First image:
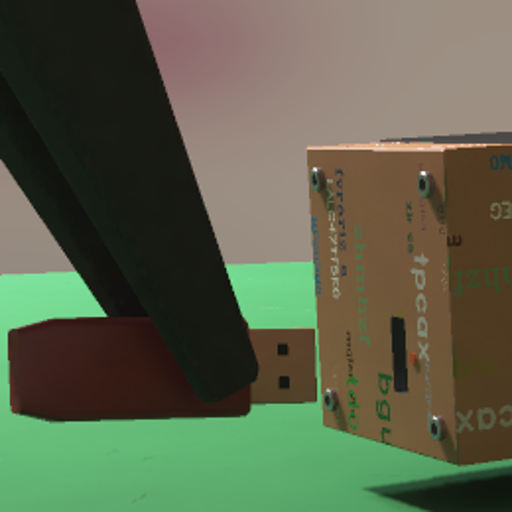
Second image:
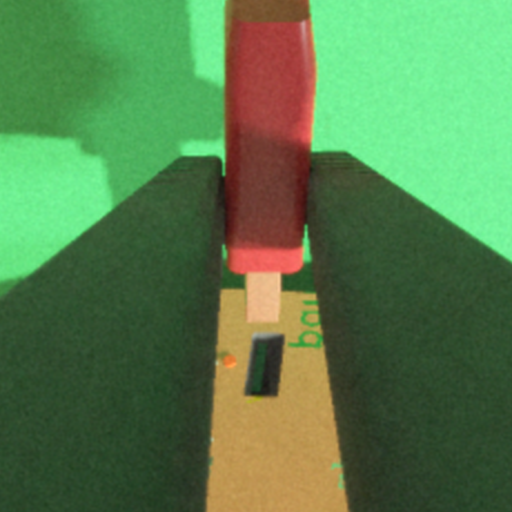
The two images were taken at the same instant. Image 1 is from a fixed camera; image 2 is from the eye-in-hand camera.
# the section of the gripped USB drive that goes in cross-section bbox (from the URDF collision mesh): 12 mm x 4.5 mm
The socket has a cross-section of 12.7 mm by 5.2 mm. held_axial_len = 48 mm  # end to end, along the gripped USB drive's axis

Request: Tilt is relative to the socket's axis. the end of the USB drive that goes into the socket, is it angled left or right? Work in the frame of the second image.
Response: left

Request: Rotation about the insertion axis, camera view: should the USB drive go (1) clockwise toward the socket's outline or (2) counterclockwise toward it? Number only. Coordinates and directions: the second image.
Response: 1

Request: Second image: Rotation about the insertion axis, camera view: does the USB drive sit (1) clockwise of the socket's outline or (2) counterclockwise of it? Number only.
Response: 2

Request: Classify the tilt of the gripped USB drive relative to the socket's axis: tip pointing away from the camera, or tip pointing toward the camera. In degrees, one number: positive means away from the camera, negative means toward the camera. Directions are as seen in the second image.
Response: 5
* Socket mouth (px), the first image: (399, 355)
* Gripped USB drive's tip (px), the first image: (311, 365)
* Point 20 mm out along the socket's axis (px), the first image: (288, 368)
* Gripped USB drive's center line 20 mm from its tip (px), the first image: (193, 367)
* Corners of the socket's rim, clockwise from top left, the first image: (390, 316), (404, 318), (408, 395), (394, 391)
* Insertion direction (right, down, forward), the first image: [0.89, -0.14, 0.44]
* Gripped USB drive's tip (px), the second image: (261, 289)
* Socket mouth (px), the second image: (265, 363)
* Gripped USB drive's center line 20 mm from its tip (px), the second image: (264, 186)
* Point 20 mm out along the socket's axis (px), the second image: (259, 268)
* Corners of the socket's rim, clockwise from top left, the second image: (252, 332), (285, 333), (278, 398), (242, 396)
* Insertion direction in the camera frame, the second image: [0.02, 0.78, 0.63]
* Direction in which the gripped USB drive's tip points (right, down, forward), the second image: [-0.04, 0.72, 0.69]
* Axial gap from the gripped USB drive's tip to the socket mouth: 15.9 mm
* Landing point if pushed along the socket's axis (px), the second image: (265, 363)
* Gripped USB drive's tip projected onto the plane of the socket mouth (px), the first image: (399, 355)
